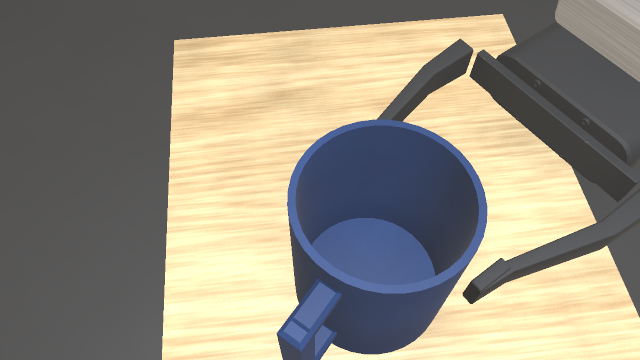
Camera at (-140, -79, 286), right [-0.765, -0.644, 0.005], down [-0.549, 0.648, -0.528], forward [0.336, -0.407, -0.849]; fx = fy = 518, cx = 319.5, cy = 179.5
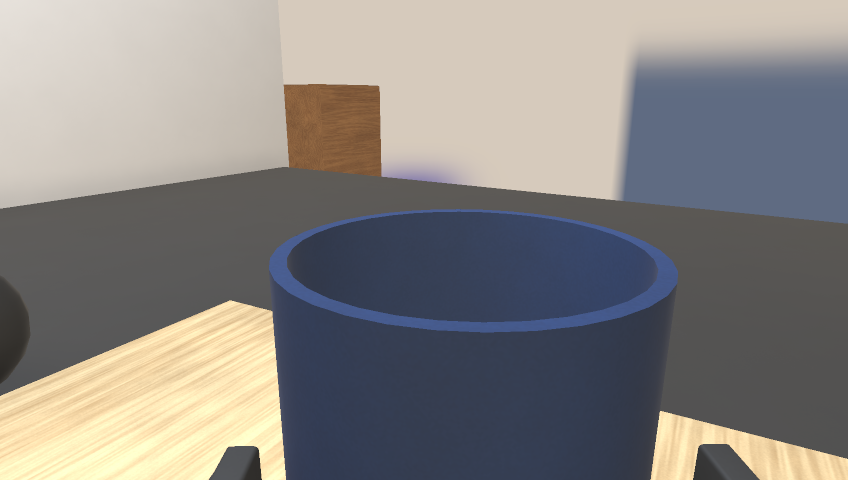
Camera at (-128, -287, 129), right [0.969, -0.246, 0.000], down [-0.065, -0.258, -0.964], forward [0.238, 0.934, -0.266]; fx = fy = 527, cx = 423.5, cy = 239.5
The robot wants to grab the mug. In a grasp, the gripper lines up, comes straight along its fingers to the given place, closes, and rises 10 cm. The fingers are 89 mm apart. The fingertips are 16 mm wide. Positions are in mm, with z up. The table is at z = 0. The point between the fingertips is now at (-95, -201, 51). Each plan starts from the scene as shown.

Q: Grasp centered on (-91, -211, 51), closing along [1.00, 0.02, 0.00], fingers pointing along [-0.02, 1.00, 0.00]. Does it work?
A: No.

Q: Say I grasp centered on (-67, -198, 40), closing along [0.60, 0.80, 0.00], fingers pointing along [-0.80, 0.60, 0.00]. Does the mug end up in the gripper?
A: No

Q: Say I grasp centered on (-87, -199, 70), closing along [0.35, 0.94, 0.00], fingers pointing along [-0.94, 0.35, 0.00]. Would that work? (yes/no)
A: no

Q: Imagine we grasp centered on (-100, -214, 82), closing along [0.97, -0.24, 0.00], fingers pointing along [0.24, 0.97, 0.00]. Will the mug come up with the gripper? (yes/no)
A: no

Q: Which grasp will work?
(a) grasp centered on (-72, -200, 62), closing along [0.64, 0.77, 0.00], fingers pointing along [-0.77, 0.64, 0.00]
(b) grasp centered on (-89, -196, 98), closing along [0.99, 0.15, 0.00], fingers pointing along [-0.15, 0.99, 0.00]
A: (b)
